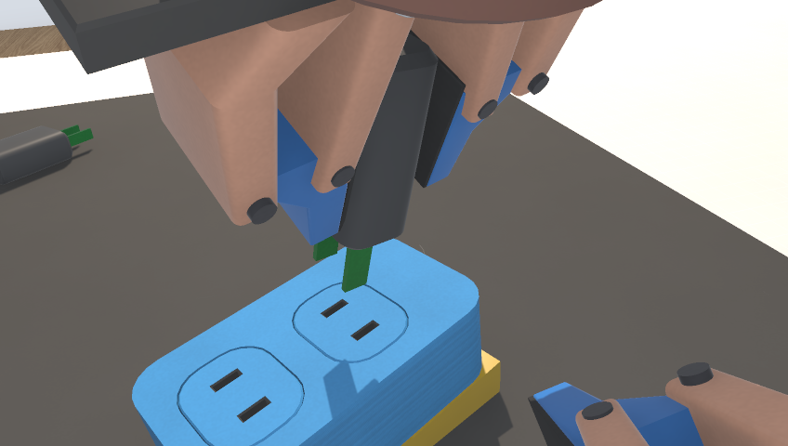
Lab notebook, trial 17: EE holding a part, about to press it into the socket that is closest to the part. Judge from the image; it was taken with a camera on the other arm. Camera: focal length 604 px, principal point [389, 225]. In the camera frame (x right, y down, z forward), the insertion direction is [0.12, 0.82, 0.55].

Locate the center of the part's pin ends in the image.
[339, 271]

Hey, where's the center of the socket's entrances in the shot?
[349, 318]

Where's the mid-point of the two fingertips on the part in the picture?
[354, 171]

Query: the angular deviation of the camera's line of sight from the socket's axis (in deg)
48

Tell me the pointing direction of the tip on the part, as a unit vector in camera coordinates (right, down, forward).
[-0.14, 0.79, 0.60]

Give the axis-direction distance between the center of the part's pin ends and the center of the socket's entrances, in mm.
15.9

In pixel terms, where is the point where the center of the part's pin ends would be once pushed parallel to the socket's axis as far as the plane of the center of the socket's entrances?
[349, 319]

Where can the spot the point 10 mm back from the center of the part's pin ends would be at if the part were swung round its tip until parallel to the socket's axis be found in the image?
[332, 238]

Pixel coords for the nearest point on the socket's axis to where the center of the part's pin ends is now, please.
[339, 271]

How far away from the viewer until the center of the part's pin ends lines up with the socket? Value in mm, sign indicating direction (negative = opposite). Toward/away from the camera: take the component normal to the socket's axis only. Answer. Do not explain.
0.2

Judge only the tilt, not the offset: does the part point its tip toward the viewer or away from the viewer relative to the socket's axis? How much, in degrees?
6° away

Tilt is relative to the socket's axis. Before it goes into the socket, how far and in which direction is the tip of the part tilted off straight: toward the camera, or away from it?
6° away from the camera

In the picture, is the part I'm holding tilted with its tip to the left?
Yes

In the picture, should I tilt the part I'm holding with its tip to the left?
No

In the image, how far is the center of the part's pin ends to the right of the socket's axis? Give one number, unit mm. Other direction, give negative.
-0.2

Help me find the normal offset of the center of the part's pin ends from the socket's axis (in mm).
0.2
